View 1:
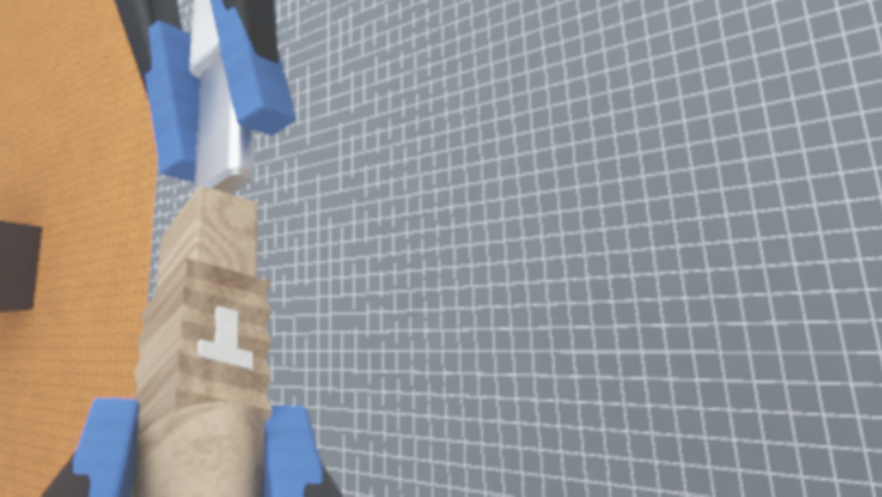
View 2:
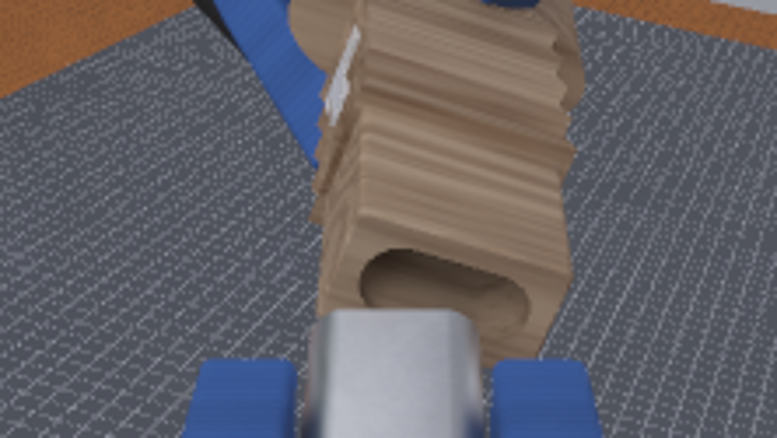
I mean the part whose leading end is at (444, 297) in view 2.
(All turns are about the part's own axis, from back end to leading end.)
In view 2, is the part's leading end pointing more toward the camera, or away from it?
toward

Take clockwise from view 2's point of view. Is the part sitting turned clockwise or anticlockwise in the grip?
anticlockwise

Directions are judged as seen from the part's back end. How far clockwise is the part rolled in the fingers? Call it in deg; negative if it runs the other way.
22
